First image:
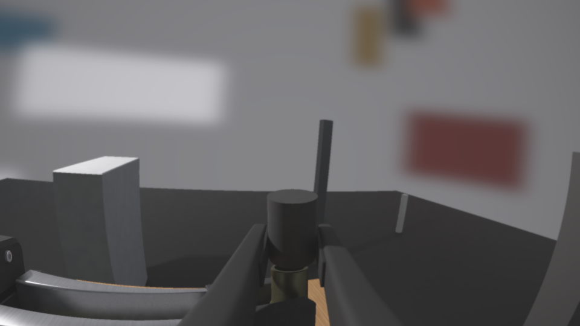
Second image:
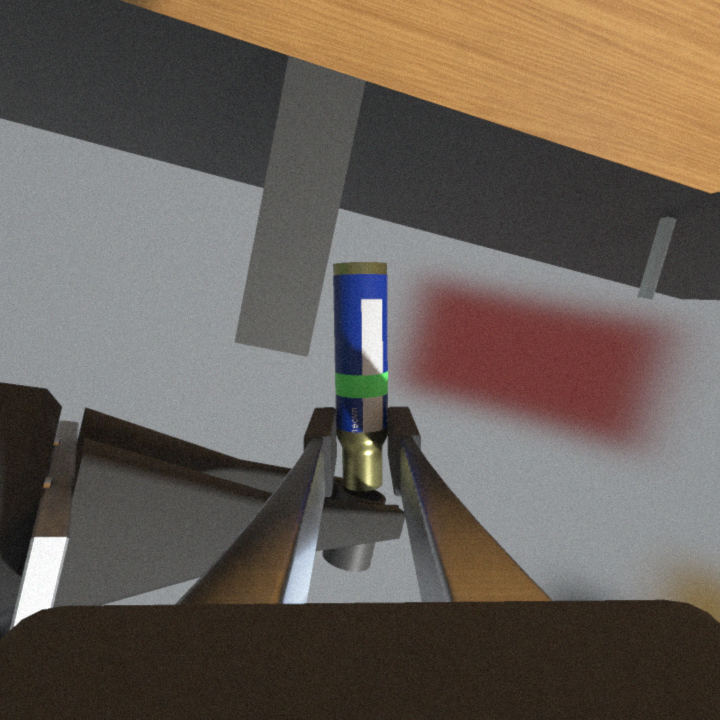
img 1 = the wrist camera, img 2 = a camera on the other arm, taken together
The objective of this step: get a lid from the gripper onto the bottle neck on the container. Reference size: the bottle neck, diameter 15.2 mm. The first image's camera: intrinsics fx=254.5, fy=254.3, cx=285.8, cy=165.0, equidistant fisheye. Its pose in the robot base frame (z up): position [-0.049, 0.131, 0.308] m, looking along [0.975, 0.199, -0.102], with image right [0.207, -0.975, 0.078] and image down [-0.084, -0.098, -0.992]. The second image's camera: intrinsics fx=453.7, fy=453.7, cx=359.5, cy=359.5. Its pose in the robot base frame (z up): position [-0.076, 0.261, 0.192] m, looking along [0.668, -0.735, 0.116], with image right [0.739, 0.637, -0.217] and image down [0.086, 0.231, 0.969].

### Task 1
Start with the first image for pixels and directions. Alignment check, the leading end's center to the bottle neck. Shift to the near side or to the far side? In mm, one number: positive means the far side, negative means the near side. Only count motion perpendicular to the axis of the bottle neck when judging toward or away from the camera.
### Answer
-1
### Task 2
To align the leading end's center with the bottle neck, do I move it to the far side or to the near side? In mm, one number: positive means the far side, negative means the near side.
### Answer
-1
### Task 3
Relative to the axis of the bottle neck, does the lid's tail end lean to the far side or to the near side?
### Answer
Near side
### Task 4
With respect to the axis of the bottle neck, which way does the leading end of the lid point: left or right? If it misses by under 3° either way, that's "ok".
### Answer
ok
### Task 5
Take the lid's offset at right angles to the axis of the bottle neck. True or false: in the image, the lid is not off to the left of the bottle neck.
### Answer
True
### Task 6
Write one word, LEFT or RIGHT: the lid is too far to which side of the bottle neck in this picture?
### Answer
RIGHT
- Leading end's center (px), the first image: (292, 257)
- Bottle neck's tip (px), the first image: (289, 266)
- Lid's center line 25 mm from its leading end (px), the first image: (292, 199)
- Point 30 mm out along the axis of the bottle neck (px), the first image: (288, 194)
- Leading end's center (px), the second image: (362, 492)
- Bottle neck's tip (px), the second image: (362, 483)
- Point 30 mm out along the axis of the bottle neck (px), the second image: (363, 556)
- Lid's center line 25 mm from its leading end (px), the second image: (347, 555)
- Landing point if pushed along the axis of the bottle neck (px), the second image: (362, 482)
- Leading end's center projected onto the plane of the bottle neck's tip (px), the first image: (292, 266)
